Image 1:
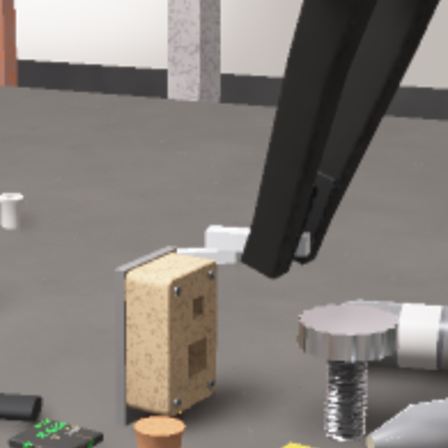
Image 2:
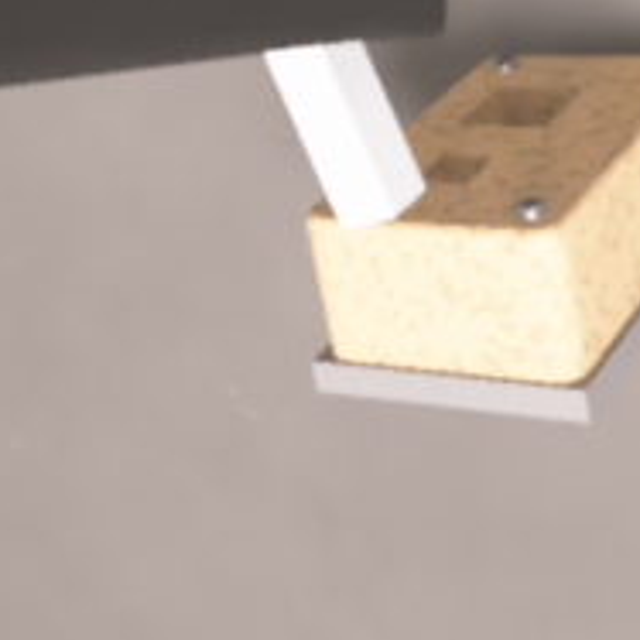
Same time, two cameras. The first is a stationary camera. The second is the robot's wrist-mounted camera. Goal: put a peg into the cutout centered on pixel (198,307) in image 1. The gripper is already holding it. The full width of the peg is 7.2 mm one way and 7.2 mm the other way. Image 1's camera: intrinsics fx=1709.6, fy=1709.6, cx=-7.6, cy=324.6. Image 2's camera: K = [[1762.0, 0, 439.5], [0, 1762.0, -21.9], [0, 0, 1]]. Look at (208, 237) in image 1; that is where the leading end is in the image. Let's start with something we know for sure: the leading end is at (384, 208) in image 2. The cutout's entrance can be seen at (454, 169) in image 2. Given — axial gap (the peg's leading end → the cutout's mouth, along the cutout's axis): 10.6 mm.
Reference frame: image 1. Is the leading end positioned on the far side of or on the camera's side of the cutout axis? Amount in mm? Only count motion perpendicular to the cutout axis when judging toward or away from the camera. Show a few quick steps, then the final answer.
Image 1: leading end at (208, 237), cutout at (198, 307)
Image 2: leading end at (384, 208), cutout at (454, 169)
Let g be the gap along the axis, d the offset away from image 1's camera, and s the offset downward in image 1
s ≈ -27.5 mm
In image 1 it looks -1.3 mm out along the axis: 0.86 g + 0.5 d + 0.01 s = -1.3
In image 2 it looks -8.4 mm across the axis (right is positive): -0.64 d + 0.77 s = -8.4
Solving: g = 10.4 mm, d = -20.0 mm
So: camera's side, 20.0 mm
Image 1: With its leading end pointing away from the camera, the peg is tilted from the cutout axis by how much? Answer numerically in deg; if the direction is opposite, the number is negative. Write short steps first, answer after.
If it were straight, the peg would be seen about 60° from end-on
It's seen about 74° from end-on
Its rear end leans 74 - 60 = 14° away from the camera, so its leading end points towards the camera
So: -14
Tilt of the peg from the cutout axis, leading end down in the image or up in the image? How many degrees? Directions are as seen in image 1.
down, 5 degrees
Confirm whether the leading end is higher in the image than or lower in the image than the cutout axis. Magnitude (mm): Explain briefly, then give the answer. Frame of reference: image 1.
Leading end at (208, 237), cutout at (198, 307)
Gap along the axis ≈ 10.6 mm
Pushed straight in, it lands at (185, 233)
Its miss has a component of 69.9 px up in the image
Scale that way ≈ 2.54 px/mm
Offset = 69.9 / 2.54 = 27.5 mm
So: higher, 27.5 mm
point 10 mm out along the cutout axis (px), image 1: (219, 311)
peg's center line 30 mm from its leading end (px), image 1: (284, 243)
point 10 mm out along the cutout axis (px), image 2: (441, 98)
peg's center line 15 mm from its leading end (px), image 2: (331, 87)
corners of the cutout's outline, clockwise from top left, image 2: (412, 181), (440, 155), (495, 157), (467, 183)
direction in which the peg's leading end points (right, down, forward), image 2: [0.39, 0.91, 0.15]
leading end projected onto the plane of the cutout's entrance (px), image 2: (401, 293)
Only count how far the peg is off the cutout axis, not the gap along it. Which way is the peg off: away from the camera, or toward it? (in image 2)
toward
